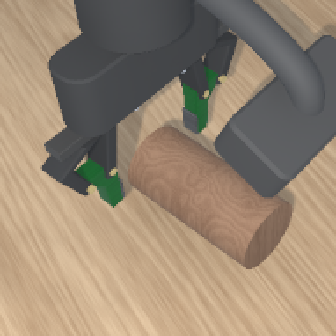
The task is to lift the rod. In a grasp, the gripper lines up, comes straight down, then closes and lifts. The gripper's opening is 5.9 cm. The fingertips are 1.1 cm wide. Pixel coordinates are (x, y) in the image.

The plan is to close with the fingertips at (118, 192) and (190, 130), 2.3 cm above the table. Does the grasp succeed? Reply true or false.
true
